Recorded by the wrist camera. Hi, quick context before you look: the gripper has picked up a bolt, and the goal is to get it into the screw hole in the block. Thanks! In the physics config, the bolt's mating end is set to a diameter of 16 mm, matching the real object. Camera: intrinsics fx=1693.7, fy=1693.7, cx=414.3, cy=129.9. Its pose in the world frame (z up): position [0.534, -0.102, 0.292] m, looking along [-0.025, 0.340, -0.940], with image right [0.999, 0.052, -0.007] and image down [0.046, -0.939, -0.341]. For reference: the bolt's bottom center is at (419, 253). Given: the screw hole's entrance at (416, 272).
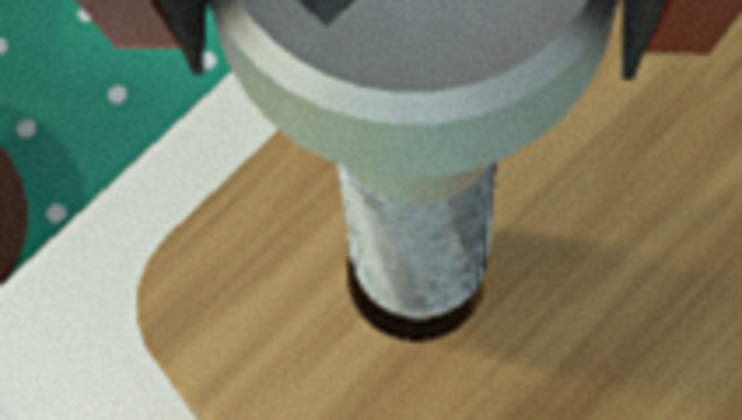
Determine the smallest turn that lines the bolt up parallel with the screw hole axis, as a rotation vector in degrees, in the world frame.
[0, 0, 0]
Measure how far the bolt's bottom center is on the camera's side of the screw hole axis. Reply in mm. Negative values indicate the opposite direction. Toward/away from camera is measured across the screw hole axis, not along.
1
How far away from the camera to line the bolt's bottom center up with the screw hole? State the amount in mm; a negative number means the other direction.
1
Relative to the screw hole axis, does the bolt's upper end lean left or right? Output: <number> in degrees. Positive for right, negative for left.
0
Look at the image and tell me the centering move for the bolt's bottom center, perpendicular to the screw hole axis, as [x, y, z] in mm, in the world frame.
[-0.4, 0.5, 0.0]
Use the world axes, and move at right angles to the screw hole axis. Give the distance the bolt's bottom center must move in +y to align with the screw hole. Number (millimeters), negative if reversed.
1
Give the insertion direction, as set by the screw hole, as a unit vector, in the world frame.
[0.00, 0.00, -1.00]
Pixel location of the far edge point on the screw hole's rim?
(415, 205)
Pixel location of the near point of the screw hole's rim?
(418, 342)
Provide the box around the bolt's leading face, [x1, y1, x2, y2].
[357, 194, 481, 313]
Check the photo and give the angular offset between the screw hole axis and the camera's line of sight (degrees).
15°
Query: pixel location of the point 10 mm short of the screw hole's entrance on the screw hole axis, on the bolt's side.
(416, 250)
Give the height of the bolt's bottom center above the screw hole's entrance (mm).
11 mm
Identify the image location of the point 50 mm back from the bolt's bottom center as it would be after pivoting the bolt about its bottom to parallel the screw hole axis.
(416, 99)
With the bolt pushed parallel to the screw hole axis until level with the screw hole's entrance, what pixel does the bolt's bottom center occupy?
(419, 277)
